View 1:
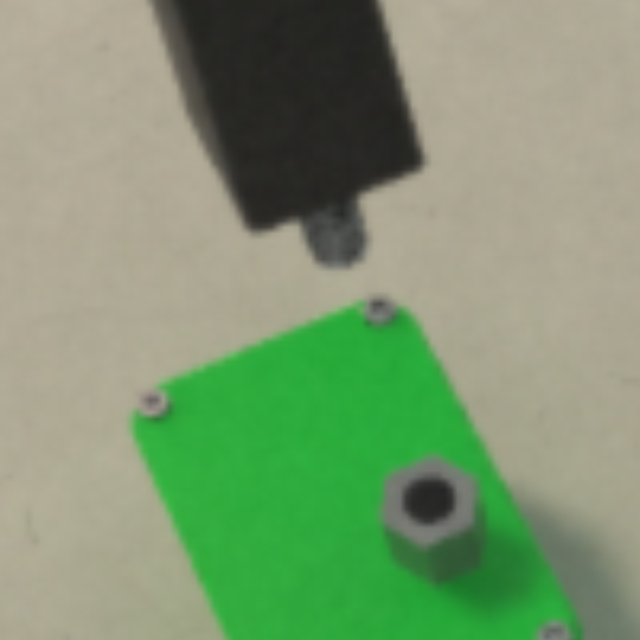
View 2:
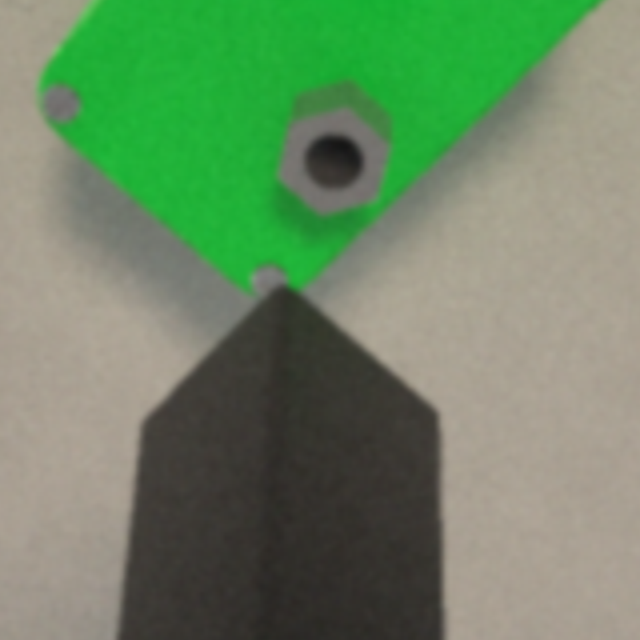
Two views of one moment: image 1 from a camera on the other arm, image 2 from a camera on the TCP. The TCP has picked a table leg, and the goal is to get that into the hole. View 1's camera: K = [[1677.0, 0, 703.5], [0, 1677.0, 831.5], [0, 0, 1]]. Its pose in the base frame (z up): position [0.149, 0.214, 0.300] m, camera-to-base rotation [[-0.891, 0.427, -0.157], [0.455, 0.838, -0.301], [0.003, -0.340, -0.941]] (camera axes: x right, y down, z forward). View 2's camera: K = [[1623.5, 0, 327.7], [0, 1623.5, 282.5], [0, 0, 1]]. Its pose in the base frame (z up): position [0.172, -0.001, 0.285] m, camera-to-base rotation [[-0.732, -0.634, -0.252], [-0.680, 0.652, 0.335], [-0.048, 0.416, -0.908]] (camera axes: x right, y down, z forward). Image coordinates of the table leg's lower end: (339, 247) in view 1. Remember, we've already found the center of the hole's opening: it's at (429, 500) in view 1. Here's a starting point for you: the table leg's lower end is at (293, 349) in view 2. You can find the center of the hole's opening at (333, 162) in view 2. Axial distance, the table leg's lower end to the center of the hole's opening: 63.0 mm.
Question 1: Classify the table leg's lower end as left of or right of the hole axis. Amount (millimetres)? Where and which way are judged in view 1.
2.0 mm left
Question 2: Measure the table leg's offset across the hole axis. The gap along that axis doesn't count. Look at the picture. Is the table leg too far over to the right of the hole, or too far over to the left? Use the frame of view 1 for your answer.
left
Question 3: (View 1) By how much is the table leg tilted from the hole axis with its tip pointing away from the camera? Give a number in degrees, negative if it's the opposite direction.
-4
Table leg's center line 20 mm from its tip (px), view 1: (301, 124)
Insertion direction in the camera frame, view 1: [0.00, 0.34, 0.94]
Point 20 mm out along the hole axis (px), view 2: (327, 213)
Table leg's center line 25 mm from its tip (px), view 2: (288, 456)
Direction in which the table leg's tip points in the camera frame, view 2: [0.00, -0.38, 0.93]
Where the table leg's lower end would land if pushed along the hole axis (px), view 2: (322, 153)
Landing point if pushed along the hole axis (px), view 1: (417, 506)
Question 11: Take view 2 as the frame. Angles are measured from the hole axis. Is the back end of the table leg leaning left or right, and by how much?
Right, 2°
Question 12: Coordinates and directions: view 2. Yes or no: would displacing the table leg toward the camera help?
No
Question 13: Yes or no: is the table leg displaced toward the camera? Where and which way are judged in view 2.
Yes
